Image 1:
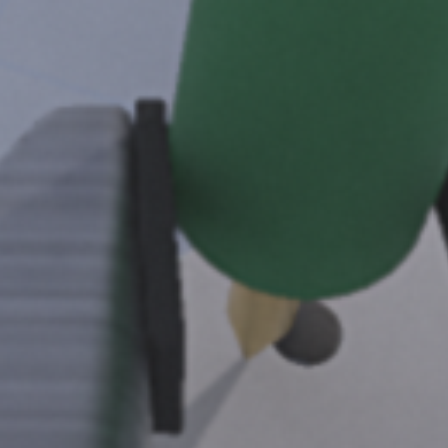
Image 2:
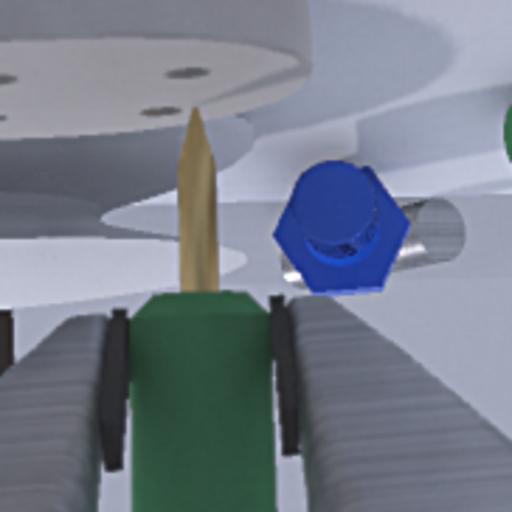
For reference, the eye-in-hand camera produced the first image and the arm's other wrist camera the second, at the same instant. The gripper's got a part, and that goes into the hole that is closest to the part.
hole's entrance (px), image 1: (305, 331)
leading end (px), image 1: (247, 355)
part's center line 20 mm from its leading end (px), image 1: (302, 157)
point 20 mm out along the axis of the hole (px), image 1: (350, 145)
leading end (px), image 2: (195, 107)
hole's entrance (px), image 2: (160, 111)
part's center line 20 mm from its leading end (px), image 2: (200, 340)
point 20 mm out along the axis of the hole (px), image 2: (175, 342)
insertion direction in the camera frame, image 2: [-0.08, -0.96, 0.28]
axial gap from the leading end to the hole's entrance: 0.0 cm
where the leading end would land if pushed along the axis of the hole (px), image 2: (195, 105)
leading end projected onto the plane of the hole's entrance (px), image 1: (247, 357)
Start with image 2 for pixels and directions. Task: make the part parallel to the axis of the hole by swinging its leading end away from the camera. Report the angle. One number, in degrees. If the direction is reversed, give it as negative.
+2.2
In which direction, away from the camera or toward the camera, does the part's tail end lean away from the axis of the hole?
away
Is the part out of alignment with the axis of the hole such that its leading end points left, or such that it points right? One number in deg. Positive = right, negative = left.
+2.6
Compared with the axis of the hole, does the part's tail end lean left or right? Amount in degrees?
2.6 degrees left
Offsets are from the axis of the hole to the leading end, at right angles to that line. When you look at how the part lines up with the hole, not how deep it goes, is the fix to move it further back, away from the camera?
Yes
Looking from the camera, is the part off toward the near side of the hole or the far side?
Near side
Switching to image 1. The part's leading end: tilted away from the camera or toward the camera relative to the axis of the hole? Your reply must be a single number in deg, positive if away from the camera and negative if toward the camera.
-2.7
